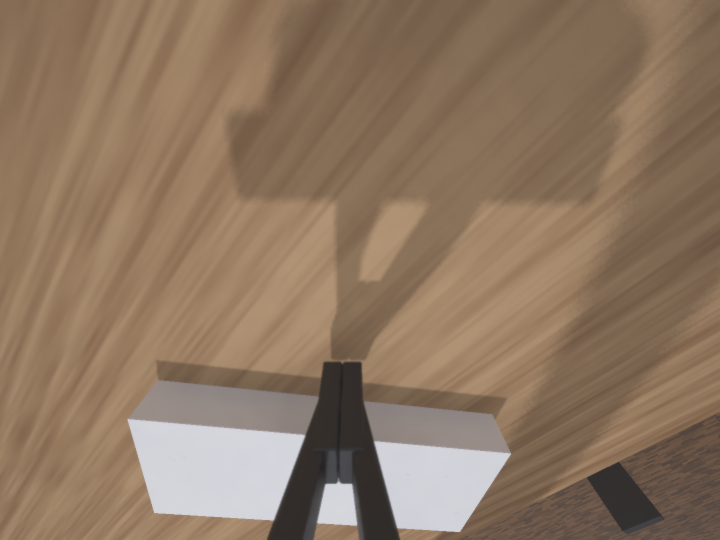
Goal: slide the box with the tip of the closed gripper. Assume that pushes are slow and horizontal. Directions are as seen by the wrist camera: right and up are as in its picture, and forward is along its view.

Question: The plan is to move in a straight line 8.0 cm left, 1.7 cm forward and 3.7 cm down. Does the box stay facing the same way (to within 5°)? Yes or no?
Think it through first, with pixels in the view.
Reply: The push goes from [342, 377] to [189, 437].
In the view, it goes mostly left.
The center of mass is at [323, 463].
The push's line passes above the center of mass.
Pushing left, above the center of mass, turns it counterclockwise.
Answer: No

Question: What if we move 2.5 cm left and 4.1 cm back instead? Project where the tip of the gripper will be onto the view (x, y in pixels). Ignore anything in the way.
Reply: [254, 428]

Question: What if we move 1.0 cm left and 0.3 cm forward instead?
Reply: [321, 374]
